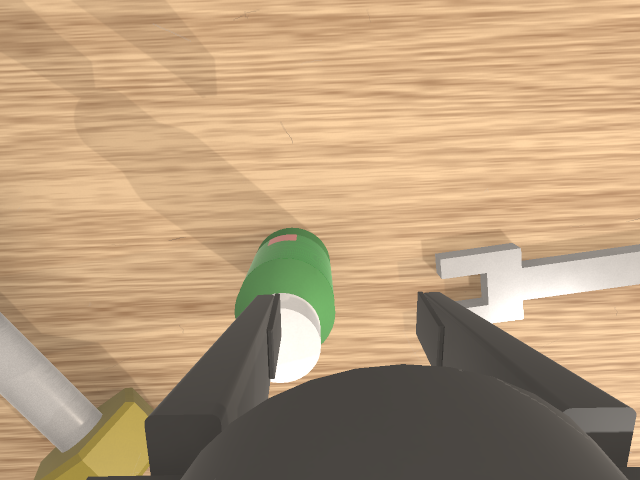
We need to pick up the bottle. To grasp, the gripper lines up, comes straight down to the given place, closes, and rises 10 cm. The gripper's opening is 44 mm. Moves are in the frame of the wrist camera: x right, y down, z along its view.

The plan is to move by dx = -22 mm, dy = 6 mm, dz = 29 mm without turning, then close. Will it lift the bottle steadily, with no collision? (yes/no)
yes

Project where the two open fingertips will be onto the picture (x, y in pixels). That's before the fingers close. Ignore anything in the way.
(231, 318) and (344, 316)
